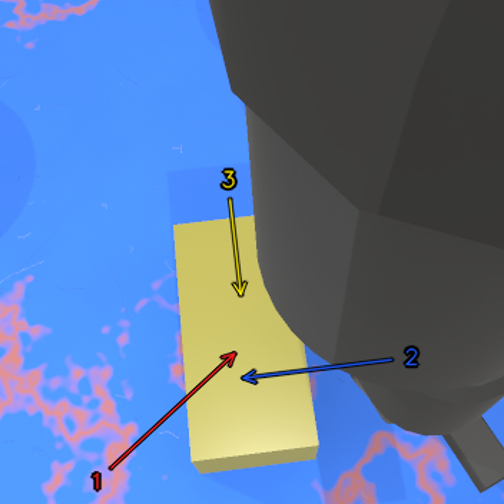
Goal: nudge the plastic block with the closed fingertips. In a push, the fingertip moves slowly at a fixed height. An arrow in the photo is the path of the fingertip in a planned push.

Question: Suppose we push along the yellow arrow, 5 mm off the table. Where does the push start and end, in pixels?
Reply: From (229, 199) to (240, 294)

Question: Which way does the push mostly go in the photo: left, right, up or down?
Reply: down

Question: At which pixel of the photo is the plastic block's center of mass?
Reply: (243, 340)

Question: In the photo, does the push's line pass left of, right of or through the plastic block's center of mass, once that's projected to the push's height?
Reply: Through it

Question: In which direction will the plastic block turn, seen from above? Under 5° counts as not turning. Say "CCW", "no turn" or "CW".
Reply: no turn
